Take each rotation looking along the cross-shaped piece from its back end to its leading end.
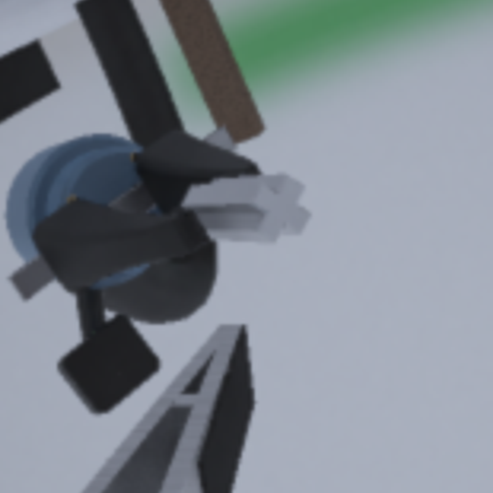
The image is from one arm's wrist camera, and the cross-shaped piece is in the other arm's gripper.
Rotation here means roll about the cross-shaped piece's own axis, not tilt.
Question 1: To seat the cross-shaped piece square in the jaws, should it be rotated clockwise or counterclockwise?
Counterclockwise
